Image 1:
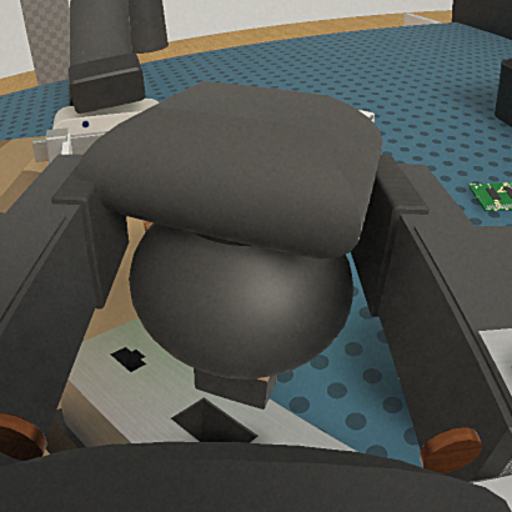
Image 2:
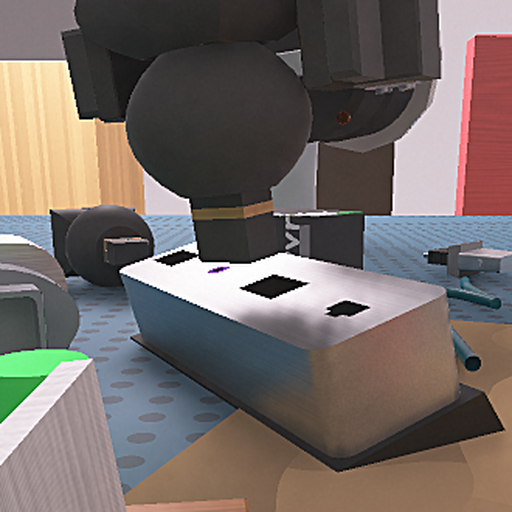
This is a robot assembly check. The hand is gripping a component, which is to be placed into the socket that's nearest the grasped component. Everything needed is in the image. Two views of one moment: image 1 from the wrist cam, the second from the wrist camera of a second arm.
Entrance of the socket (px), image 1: x=214, y=427
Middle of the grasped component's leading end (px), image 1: x=237, y=385
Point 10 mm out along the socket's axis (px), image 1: x=216, y=405
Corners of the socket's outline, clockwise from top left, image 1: x=172, y=418, x=204, y=398, x=256, y=435, x=225, y=460
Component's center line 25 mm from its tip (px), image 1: x=239, y=324
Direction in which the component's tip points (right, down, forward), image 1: [-0.02, 0.90, 0.44]
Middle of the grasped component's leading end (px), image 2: x=239, y=258
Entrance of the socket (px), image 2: x=272, y=286
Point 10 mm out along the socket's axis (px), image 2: x=265, y=256
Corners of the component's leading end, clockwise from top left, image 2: x=201, y=262, x=228, y=254, x=277, y=254, x=250, y=263
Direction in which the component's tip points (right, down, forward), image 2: [0.12, 0.94, 0.33]
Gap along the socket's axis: 12.2 mm
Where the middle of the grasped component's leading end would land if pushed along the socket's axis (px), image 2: x=248, y=296
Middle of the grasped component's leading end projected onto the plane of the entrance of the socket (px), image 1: x=233, y=412

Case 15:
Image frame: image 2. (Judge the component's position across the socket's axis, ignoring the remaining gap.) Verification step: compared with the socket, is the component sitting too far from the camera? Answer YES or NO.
NO

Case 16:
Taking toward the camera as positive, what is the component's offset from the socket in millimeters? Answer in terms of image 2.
4.2 mm

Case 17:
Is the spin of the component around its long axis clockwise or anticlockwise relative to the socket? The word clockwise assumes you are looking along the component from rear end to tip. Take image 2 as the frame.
Anticlockwise

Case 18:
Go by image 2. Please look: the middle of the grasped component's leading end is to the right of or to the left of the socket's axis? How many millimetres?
Left, 8.1 mm

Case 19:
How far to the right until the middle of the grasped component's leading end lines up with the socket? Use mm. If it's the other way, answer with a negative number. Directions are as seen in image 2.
8.1

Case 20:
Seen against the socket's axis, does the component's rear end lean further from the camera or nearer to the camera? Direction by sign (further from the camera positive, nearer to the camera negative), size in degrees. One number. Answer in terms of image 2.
4

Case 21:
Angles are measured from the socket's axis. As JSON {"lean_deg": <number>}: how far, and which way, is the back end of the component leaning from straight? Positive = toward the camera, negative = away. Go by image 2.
{"lean_deg": -4}

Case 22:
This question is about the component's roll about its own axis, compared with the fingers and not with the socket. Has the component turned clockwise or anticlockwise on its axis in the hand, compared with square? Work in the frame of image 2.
Clockwise

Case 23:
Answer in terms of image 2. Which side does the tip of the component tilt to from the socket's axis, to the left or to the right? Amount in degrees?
Left, 6°

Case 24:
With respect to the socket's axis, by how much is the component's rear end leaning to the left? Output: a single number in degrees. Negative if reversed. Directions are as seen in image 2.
-6
